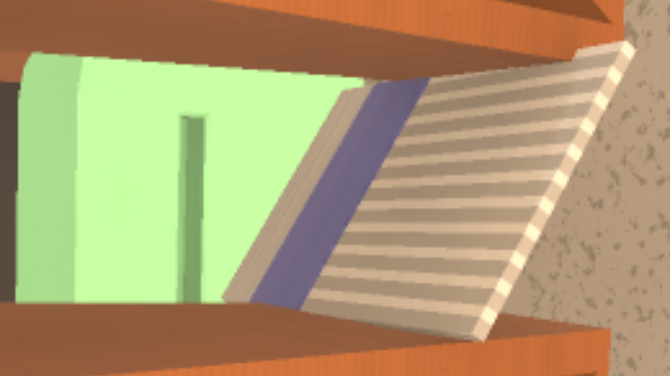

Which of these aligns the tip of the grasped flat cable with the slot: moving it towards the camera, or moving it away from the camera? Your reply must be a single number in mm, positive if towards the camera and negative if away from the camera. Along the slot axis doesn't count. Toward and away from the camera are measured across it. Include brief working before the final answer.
Tip at (290, 197), slot at (192, 215)
Gap along the axis ≈ 26.8 mm
Pushed straight in, it lands at (131, 189)
Its miss has a component of 63.3 px towards the camera
Scale that way ≈ 12.7 px/mm
Offset = 63.3 / 12.7 = 5.0 mm
So: -5.0
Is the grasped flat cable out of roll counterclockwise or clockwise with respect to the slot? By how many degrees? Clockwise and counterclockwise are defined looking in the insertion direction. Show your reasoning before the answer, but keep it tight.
Across its tip, its midline runs from (228, 303) to (349, 95)
Matched to the slot, that would run from (289, 320) to (291, 72)
So it's rolled about 31° clockwise
So: 31° clockwise
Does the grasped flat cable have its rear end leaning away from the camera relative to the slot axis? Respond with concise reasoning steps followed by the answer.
If it were straight, the grasped flat cable would be seen about 26° from end-on
It's seen about 25° from end-on
Its rear end leans 26 - 25 = 1° towards the camera, so its tip points away from the camera
So: no
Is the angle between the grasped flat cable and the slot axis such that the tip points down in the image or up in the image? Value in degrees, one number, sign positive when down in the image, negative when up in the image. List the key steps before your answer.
Tip at (290, 197)
20 mm back along its center line: (478, 189)
If it were straight, that would be at (487, 207)
The difference has a component of 16.4 px up in the image
At about 22.32 px/mm, that's 16.4 / 22.32 = 0.7 mm
Its rear end leans asin(0.7 / 20) = 2° that way, so its tip points down in the image
So: 2
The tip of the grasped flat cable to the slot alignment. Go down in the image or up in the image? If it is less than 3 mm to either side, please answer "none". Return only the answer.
none
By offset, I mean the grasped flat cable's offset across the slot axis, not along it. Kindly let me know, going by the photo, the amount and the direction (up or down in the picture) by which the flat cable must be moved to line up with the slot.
Down, 1.6 mm
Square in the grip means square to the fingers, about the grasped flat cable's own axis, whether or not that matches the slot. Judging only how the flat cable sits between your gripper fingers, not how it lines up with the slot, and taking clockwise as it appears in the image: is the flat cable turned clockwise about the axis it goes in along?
Yes
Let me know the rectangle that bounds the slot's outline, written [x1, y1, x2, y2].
[179, 115, 206, 312]
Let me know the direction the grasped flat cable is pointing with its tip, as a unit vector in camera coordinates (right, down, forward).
[-0.53, -0.04, 0.84]
